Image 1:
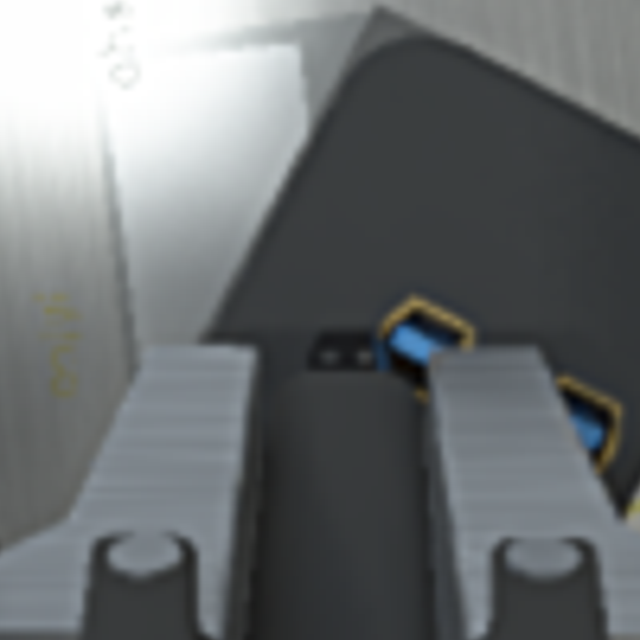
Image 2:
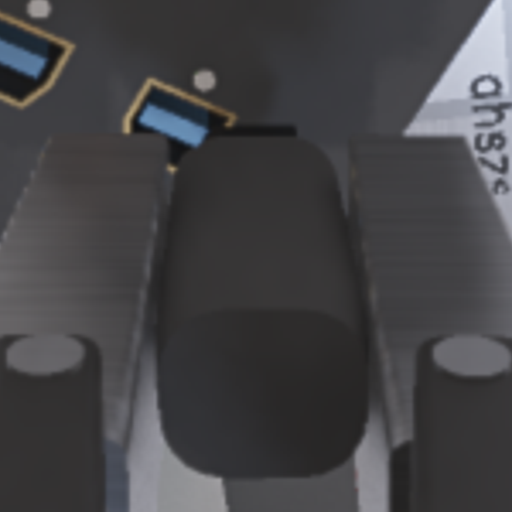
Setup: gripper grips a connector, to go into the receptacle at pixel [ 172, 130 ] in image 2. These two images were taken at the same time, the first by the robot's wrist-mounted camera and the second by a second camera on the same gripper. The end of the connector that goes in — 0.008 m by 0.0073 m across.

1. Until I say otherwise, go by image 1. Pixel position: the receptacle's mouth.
(423, 350)
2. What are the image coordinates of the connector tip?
(348, 359)
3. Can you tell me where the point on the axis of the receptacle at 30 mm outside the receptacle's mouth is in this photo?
(438, 412)
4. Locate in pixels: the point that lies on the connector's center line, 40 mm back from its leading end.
(341, 621)
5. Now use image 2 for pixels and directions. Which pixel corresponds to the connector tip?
(253, 162)
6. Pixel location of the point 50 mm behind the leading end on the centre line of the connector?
(263, 382)
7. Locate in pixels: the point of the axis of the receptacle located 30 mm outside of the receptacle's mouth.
(159, 345)
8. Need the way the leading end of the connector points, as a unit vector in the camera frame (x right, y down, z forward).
[0.00, -0.10, 1.00]
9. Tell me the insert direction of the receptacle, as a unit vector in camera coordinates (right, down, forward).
[0.01, -0.43, 0.90]
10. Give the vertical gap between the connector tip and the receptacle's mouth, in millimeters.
5.2 mm
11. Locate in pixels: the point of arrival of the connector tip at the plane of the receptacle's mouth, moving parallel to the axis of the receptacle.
(253, 130)
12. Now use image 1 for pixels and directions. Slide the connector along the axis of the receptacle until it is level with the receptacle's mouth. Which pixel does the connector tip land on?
(348, 350)
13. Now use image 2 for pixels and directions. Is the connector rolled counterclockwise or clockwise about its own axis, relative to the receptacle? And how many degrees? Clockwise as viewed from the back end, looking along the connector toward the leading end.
Counterclockwise, 28 degrees
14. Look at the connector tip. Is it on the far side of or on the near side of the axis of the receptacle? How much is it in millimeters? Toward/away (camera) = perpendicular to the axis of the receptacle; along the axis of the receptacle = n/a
Near side, 0.3 mm
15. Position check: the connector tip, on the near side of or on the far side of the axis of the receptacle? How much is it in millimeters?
Near side, 0.3 mm
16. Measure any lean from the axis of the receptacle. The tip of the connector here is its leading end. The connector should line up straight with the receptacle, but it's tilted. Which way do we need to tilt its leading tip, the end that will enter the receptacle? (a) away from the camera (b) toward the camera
b
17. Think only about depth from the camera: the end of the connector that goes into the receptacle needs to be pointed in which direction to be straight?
Toward the camera
